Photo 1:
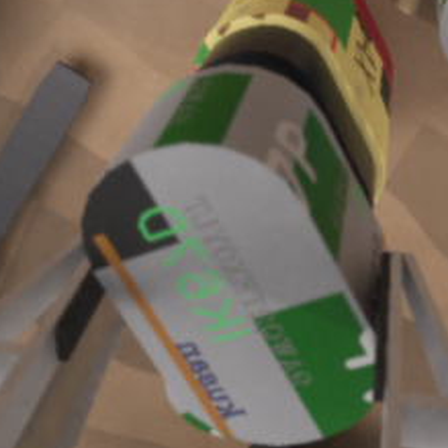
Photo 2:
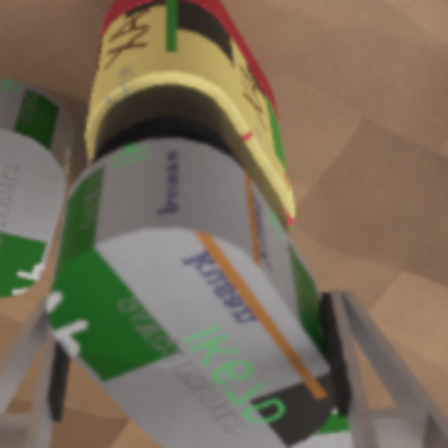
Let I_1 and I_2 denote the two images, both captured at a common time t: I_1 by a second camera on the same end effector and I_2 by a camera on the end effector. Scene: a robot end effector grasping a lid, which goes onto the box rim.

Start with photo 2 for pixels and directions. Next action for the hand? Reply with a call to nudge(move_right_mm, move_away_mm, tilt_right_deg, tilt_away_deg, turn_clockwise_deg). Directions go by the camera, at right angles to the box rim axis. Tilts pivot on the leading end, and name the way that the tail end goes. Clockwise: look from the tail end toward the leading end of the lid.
nudge(0.0, 0.0, 0, 0, 0)

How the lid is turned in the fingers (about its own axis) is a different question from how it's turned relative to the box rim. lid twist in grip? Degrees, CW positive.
-28°

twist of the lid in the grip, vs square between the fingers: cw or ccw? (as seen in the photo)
ccw
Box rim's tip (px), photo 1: (279, 161)
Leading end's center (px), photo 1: (266, 202)
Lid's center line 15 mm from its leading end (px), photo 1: (243, 277)
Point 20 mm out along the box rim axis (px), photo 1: (252, 248)
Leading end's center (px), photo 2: (196, 261)
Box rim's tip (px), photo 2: (194, 219)
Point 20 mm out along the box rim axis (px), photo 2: (197, 306)
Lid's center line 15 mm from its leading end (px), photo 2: (198, 333)
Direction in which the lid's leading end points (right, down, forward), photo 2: [0.01, -0.58, 0.81]
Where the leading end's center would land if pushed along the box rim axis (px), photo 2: (195, 219)
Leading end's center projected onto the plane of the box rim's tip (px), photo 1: (279, 161)
